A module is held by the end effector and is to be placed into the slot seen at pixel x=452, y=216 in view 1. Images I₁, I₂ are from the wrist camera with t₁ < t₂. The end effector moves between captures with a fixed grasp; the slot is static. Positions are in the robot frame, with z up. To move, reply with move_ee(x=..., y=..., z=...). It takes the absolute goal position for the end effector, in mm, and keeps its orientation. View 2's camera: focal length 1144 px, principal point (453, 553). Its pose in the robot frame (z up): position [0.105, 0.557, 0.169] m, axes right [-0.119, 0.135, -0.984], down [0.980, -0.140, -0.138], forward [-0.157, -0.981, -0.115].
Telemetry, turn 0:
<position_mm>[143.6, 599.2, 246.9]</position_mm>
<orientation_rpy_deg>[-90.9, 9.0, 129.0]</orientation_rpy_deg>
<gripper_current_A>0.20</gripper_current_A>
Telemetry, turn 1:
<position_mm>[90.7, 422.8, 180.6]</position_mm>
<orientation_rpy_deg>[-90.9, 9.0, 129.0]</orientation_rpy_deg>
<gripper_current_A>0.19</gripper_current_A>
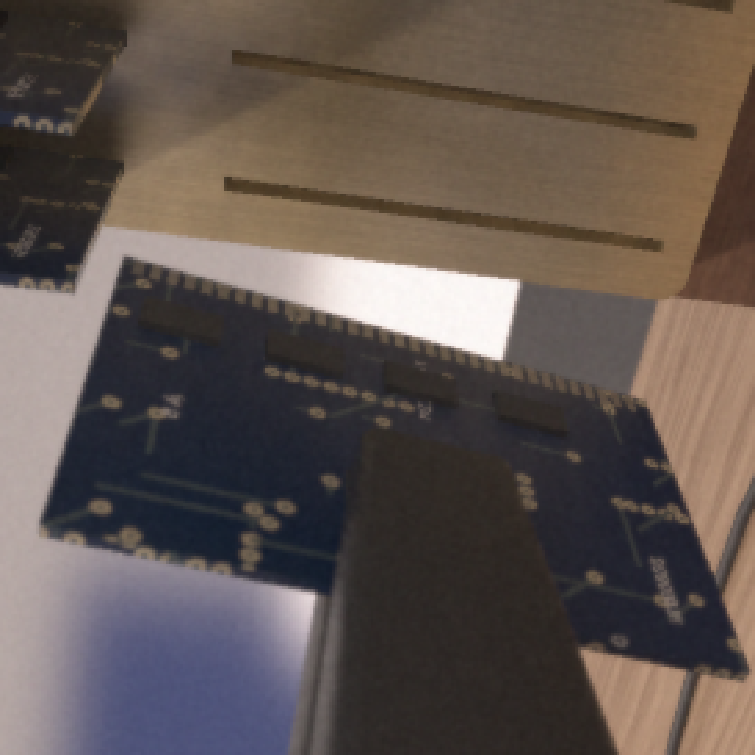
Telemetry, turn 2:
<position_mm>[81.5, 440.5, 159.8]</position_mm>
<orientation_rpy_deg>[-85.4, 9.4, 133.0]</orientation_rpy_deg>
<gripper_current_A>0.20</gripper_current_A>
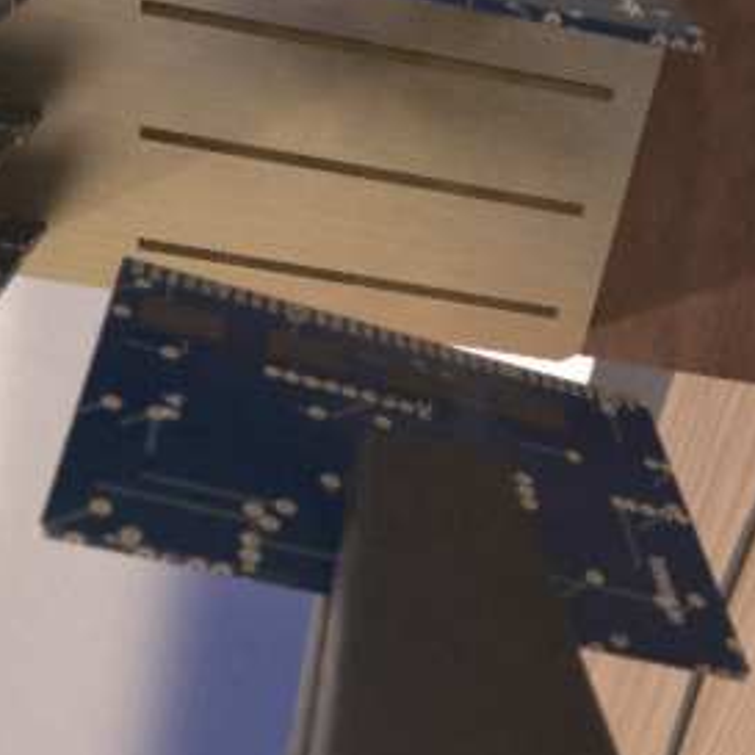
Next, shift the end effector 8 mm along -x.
move_ee(x=73.5, y=440.5, z=159.8)
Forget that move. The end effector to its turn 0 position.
move_ee(x=143.6, y=599.2, z=246.9)
